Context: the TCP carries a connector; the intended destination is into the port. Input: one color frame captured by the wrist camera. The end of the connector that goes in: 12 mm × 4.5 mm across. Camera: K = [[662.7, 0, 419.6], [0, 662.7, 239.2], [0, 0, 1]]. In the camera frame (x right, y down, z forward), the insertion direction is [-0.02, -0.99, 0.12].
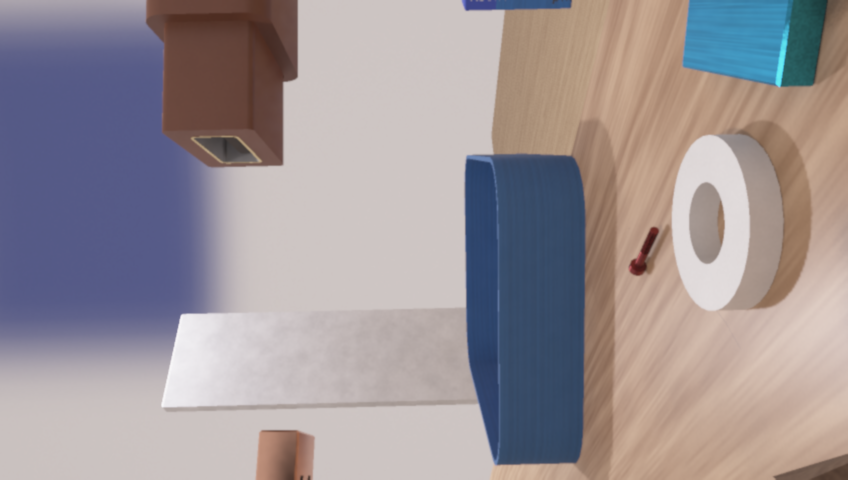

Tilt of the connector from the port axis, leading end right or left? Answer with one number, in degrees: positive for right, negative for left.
4
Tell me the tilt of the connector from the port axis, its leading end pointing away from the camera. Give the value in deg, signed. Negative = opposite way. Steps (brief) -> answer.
If it were straight, the connector would be seen about 99° from end-on
It's seen about 87° from end-on
Its tail end leans 99 - 87 = 12° toward the camera, so its leading end points away from the camera
So: 12
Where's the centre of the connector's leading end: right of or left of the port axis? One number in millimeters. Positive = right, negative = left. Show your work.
Leading end at (289, 432), port at (228, 150)
Gap along the axis ≈ 35.0 mm
Pushed straight in, it lands at (288, 146)
Its miss has a component of 60.1 px right
Scale that way ≈ 8.13 px/mm
Offset = 60.1 / 8.13 = 7.4 mm
So: 7.4
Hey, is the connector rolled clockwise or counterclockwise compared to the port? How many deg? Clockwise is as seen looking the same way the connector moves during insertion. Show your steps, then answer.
Across its leading end, its midline runs from (270, 432) to (307, 432)
Matched to the port, that would run from (270, 432) to (307, 432)
So it's rolled about 0°
So: 0 deg
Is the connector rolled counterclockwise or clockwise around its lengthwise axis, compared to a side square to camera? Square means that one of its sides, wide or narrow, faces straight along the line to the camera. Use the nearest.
counterclockwise
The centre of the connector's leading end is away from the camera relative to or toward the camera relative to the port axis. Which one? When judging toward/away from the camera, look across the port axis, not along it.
toward
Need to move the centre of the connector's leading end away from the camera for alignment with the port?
yes
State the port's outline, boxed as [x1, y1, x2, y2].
[192, 136, 260, 162]
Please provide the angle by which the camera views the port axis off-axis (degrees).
76 deg
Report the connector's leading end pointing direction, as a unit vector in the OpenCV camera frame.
[0.00, -0.94, 0.33]
